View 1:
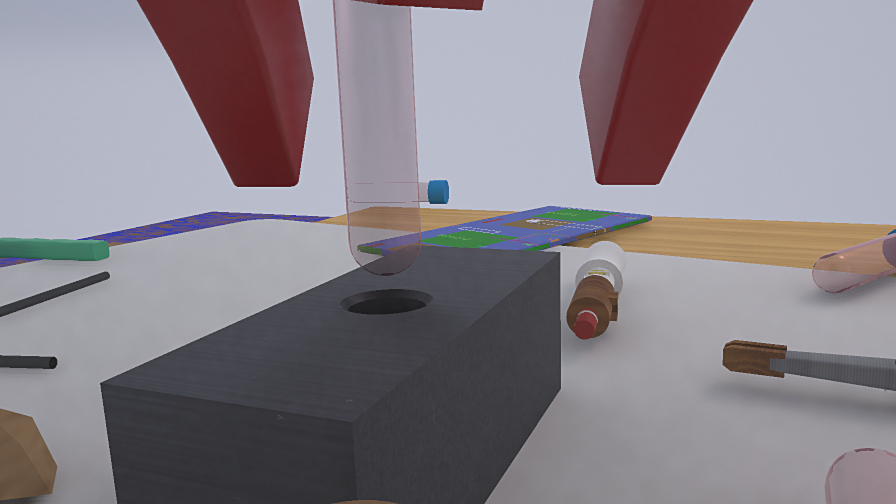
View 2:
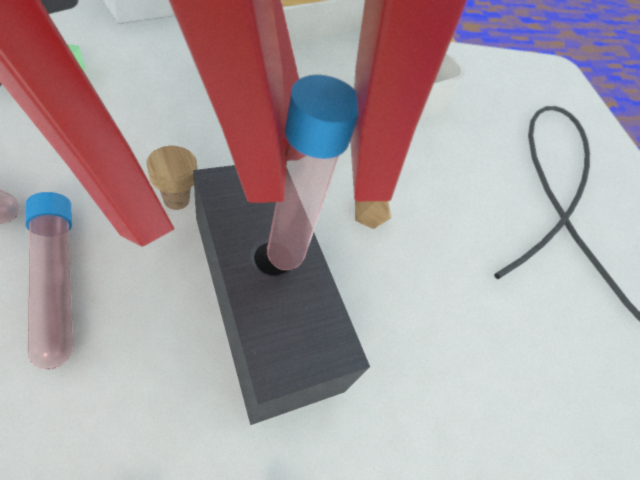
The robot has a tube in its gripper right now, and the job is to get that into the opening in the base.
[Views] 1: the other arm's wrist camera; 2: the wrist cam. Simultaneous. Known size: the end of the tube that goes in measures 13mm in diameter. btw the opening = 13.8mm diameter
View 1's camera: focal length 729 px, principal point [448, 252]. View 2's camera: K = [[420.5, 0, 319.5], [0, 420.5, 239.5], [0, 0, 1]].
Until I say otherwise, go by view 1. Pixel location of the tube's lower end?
[386, 274]
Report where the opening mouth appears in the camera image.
[386, 301]
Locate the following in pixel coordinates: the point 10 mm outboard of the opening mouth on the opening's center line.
[383, 244]
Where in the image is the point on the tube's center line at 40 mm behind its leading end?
[374, 44]
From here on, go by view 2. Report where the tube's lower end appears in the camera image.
[284, 260]
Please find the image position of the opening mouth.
[273, 256]
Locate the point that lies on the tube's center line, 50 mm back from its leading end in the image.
[311, 159]
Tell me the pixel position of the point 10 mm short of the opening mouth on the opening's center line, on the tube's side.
[277, 241]
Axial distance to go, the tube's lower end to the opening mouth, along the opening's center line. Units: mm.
3.6 mm
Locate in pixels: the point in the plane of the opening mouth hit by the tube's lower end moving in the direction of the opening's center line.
[282, 265]
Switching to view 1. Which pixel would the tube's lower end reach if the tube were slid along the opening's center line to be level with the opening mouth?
[388, 293]
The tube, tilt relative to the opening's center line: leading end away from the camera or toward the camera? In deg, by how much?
0.0°
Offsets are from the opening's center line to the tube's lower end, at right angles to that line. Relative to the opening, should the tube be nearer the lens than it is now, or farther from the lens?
Nearer
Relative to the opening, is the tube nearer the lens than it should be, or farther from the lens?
Farther
